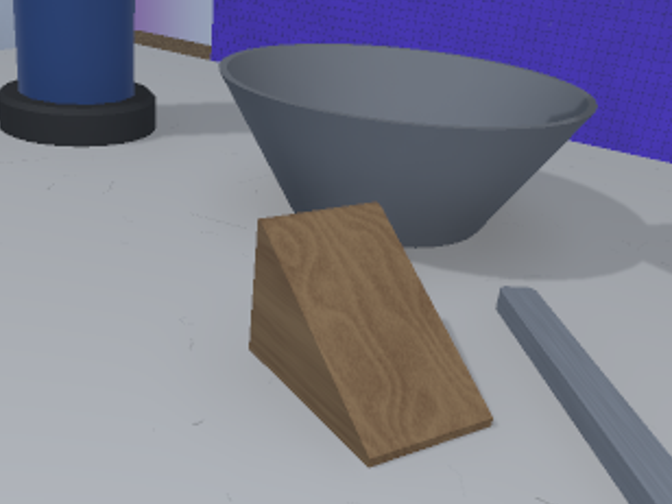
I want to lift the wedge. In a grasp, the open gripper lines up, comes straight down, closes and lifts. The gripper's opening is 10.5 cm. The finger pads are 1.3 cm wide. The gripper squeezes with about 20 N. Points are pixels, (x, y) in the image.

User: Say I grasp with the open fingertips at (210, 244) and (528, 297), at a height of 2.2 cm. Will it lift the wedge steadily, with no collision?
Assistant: No
